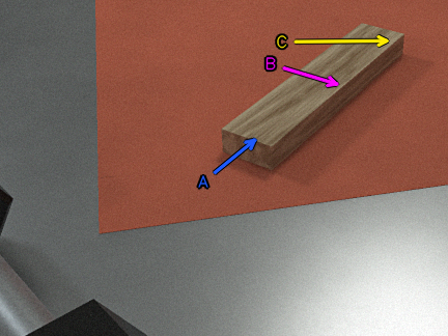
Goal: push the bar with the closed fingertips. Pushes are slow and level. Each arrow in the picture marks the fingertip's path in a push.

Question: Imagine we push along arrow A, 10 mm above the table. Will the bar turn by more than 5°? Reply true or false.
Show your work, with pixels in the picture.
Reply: The push goes from [214, 172] to [254, 140].
In the picture, it goes mostly right.
The center of mass is at [322, 86].
The push's line passes through the center of mass.
Pushing right, through the center of mass, slides it with almost no turn.
Answer: false
